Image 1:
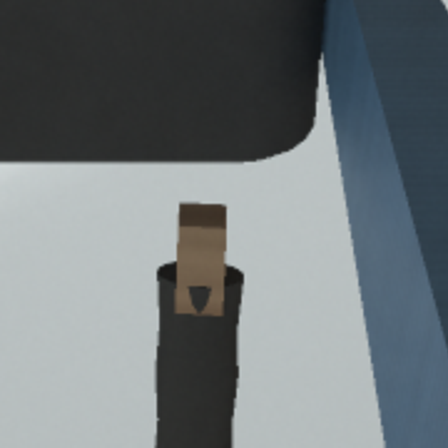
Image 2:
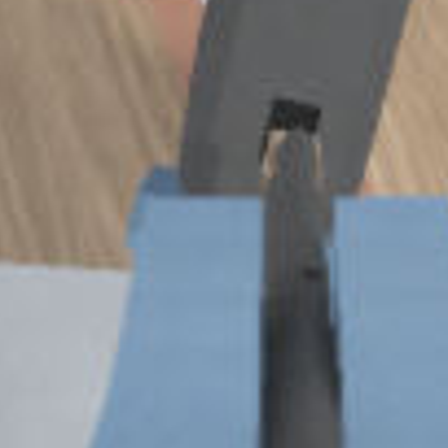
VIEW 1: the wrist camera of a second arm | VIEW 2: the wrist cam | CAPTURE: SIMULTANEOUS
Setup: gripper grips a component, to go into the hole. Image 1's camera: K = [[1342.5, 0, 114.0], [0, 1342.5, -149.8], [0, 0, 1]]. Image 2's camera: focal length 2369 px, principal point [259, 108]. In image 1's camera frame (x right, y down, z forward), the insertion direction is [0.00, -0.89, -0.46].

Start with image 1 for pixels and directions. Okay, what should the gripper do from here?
Twist the component 5° clockwise, as seen from its rear end. Then guide it straight in.
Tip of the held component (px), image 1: [202, 215]
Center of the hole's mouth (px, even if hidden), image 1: [206, 131]
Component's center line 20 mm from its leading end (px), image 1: [195, 398]
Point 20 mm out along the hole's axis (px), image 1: [198, 327]
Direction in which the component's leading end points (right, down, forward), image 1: [0.00, -0.89, -0.46]
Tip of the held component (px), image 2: [289, 164]
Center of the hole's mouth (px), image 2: [290, 133]
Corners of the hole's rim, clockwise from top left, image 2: [273, 96], [322, 107], [306, 171], [257, 159]
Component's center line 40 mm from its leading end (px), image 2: [300, 395]
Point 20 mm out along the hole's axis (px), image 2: [293, 217]
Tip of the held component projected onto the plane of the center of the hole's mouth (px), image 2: [288, 132]
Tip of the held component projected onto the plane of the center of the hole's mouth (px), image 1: [206, 130]
